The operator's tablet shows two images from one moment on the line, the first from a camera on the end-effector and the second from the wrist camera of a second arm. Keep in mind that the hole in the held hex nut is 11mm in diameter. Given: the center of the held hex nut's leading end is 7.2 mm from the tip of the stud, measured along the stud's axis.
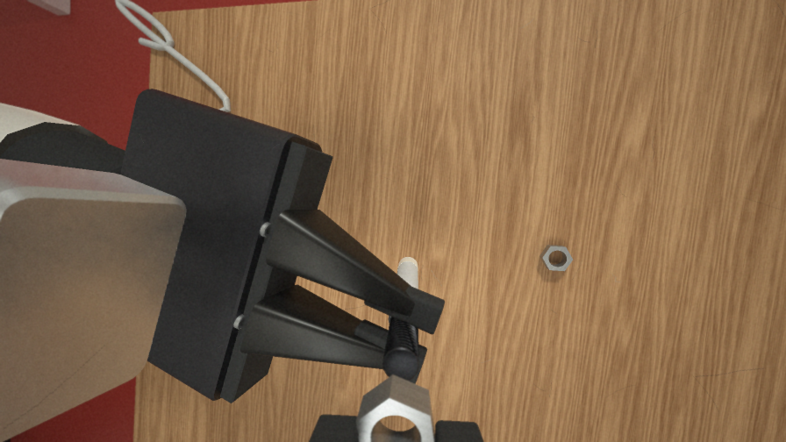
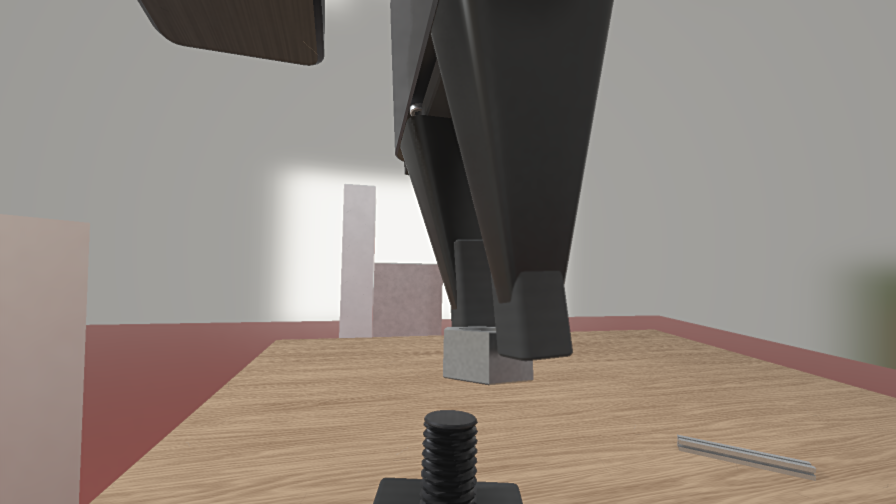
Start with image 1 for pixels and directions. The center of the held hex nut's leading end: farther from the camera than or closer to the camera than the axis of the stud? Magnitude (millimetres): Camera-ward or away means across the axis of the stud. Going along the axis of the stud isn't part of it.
Farther, 6.9 mm

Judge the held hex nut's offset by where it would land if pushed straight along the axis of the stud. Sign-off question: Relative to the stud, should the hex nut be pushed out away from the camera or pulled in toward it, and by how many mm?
In toward the camera, 6.9 mm

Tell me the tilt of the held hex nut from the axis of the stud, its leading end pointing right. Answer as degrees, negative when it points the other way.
1
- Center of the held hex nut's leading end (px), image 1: (398,410)
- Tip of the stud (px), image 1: (400,365)
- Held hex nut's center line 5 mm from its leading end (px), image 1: (397,426)
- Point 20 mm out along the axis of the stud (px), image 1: (396,426)
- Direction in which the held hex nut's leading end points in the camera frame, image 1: [0.08, -0.08, 0.99]
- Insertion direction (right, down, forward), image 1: [0.06, -0.10, 0.99]
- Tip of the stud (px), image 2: (450,416)
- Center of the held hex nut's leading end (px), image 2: (486,374)
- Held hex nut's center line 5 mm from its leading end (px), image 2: (486,347)
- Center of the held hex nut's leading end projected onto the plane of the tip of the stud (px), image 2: (486,415)
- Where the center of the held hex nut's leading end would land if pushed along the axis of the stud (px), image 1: (399,389)

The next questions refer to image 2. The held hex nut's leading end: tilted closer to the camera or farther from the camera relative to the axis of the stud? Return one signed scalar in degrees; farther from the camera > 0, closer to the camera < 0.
1

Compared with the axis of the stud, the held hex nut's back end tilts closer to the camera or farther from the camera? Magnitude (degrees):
Closer, 1°
